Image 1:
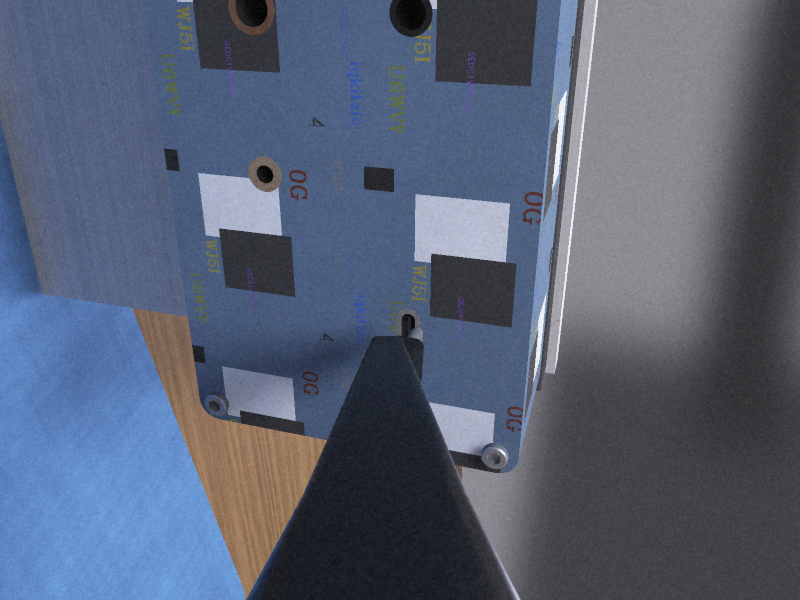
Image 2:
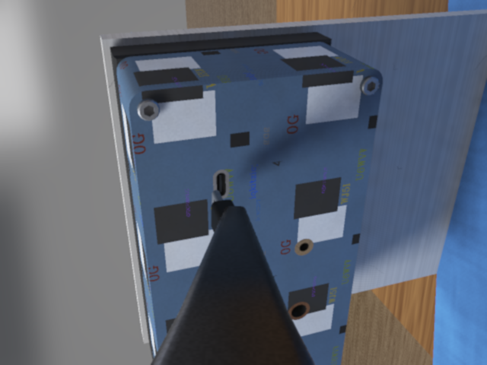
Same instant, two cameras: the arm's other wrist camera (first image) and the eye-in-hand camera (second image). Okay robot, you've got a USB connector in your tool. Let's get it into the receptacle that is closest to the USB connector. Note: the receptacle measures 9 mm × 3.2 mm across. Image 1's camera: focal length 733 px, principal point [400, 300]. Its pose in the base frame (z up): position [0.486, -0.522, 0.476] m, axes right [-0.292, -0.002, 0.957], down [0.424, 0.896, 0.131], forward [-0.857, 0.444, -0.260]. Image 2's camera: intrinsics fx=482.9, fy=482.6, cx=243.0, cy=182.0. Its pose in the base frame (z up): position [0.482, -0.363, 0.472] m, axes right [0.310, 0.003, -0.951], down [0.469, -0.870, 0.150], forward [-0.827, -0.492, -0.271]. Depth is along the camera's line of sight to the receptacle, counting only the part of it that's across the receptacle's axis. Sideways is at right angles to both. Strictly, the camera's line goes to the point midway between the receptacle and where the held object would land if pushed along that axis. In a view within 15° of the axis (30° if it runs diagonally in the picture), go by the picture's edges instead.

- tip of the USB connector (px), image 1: [416, 344]
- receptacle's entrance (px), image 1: [408, 331]
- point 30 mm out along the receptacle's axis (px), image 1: [363, 404]
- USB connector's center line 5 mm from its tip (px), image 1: [410, 354]
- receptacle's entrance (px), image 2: [221, 184]
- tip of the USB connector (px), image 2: [215, 200]
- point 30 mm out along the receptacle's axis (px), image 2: [250, 234]
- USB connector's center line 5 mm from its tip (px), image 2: [219, 209]
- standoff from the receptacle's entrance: 7.1 mm
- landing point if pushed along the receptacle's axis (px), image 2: [209, 189]
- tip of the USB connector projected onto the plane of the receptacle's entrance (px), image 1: [425, 329]

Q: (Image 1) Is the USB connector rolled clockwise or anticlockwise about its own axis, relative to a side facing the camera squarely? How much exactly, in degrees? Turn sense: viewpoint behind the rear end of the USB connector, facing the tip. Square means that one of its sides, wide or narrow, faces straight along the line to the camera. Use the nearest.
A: 26° anticlockwise

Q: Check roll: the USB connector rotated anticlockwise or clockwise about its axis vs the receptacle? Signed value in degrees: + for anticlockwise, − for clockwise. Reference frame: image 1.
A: -1

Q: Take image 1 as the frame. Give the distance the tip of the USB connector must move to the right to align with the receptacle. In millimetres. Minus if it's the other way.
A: -3.0

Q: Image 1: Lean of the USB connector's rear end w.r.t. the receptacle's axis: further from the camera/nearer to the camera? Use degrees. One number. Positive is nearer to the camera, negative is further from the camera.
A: 3

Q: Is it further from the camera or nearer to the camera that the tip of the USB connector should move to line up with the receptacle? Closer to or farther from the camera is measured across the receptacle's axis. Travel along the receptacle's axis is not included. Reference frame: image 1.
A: further

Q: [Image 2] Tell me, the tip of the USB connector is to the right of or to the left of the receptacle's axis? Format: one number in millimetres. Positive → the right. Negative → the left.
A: -4.2
